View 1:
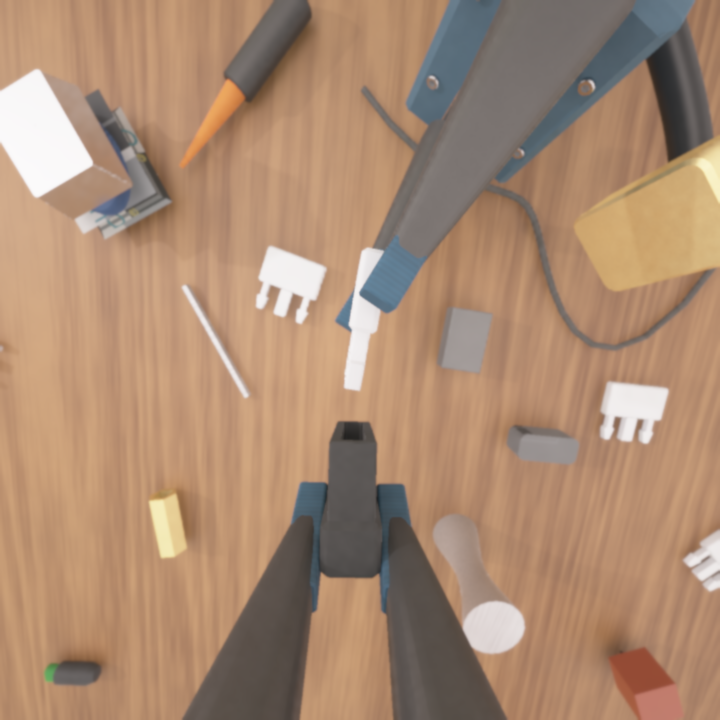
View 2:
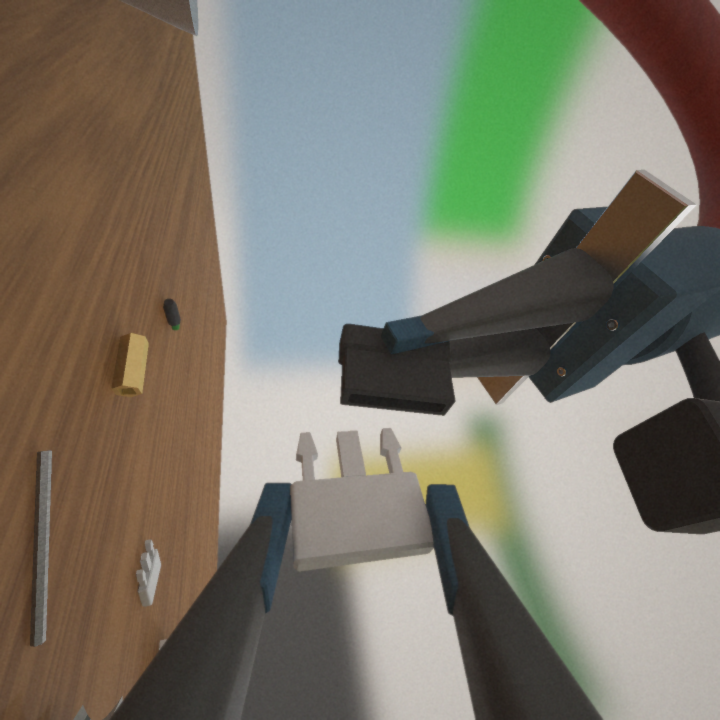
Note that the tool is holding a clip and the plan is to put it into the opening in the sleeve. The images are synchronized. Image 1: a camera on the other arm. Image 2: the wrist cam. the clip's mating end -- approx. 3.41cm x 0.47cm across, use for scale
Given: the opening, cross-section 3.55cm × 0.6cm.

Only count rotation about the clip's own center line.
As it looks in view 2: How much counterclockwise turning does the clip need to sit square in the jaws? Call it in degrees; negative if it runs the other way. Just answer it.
8

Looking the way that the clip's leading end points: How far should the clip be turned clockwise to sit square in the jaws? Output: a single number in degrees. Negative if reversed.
-8

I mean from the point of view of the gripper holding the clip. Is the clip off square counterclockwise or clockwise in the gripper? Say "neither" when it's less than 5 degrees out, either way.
clockwise

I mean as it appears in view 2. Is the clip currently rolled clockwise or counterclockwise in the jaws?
clockwise
